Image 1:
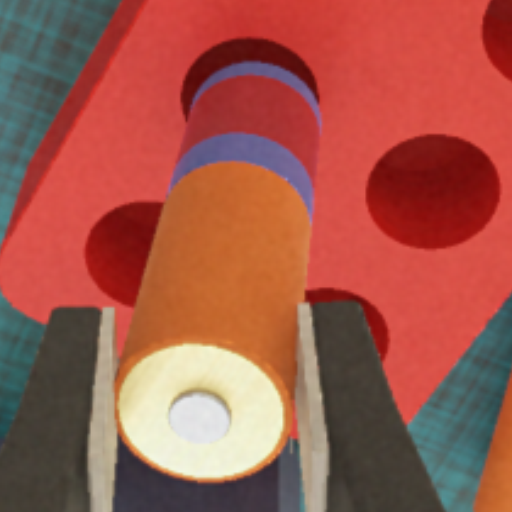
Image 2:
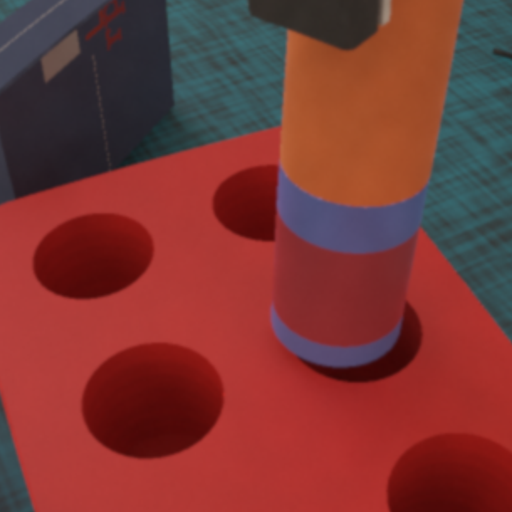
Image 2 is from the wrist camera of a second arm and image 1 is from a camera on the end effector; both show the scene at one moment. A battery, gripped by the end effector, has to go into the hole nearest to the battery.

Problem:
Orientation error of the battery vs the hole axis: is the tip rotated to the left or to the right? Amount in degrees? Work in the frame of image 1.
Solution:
right, 4°
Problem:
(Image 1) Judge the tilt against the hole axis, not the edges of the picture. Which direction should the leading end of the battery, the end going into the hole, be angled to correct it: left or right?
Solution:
left
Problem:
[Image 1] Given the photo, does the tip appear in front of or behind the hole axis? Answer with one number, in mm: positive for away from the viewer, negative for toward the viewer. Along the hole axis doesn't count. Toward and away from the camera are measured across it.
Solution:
+3
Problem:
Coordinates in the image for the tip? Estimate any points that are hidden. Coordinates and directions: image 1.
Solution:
[255, 120]
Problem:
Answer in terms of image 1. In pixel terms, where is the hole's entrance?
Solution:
[249, 99]
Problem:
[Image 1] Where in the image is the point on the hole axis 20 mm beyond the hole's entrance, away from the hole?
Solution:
[247, 163]
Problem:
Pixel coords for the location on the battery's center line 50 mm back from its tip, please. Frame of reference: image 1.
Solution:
[220, 307]
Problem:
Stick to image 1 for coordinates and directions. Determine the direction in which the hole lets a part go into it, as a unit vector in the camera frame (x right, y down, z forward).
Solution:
[0.02, -0.42, 0.91]
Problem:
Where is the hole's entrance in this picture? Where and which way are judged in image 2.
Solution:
[354, 328]
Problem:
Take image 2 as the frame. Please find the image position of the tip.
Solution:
[335, 320]
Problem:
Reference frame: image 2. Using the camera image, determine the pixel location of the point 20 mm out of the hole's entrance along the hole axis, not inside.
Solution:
[363, 238]
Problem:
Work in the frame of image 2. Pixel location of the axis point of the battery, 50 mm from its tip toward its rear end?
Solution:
[370, 40]
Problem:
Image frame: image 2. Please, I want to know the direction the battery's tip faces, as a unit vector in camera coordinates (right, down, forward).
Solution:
[-0.09, 0.69, 0.72]
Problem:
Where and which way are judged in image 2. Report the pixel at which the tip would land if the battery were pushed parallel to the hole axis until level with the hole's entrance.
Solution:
[335, 323]
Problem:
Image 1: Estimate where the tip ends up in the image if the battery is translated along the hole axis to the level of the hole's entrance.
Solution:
[255, 117]
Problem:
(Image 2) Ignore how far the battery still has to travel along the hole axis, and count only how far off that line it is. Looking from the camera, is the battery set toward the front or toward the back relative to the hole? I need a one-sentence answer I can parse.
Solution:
It is set toward the back.
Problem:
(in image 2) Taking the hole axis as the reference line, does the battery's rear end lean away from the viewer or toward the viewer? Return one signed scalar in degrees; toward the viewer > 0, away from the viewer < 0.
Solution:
-4
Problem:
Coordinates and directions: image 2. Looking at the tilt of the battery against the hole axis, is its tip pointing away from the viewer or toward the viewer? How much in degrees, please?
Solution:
toward, 4°
